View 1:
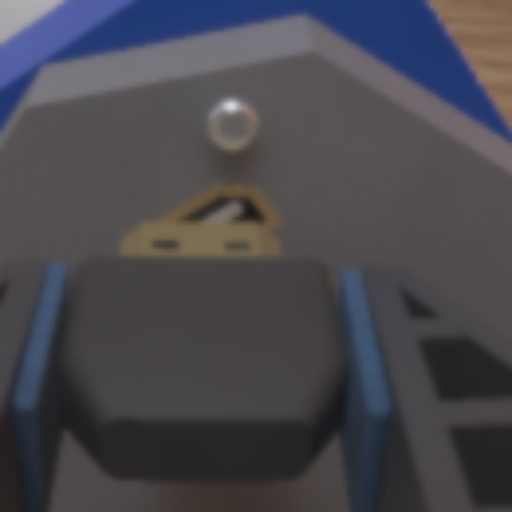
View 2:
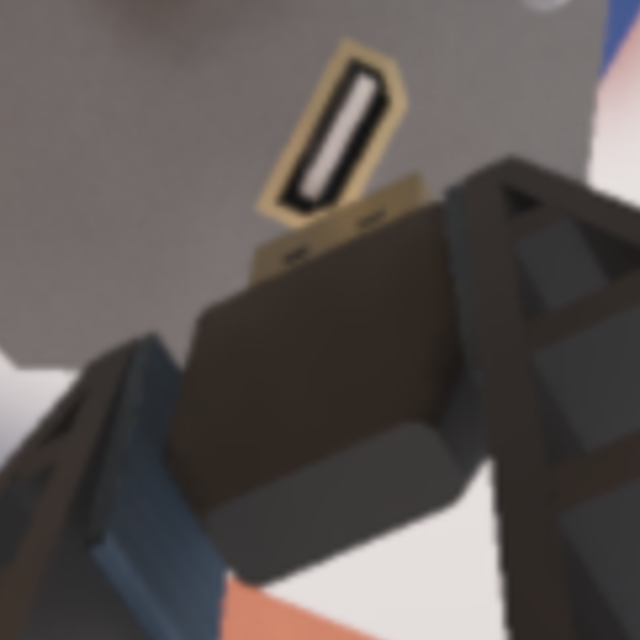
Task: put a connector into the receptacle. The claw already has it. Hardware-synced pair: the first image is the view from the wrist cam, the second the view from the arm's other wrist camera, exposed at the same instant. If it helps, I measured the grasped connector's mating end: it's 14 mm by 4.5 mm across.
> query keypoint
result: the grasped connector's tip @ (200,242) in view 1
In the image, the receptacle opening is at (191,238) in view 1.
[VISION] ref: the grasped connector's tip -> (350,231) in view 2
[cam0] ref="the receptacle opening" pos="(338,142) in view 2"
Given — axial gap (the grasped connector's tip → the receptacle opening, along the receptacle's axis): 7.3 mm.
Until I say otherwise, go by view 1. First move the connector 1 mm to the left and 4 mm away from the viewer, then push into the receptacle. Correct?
Not yet. Turn the connector 36° anticlockwise, as seen from its rear end. Then make that move, and slide it straight in.
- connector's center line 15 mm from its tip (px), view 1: (202,338)
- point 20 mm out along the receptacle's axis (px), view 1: (186,357)
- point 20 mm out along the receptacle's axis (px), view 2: (334,282)
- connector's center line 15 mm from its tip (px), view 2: (343,353)
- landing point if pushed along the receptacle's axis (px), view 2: (350,184)
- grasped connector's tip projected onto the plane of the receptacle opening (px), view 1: (201,205)
